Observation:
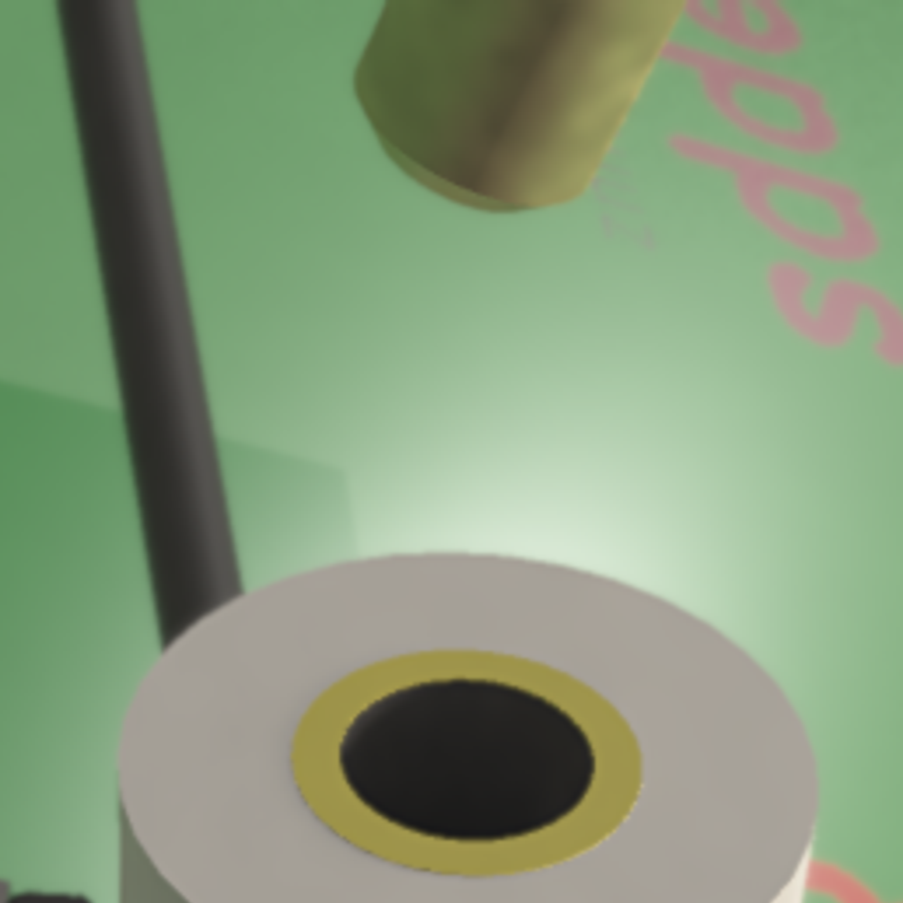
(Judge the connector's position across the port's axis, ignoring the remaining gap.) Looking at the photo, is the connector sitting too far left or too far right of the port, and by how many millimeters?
Too far left, 1.2 mm

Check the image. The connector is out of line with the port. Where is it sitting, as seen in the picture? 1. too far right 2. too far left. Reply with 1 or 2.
2

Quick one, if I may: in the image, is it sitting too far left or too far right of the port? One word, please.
left

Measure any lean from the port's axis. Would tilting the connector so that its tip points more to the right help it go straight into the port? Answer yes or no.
yes

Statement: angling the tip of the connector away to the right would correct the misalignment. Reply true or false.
true
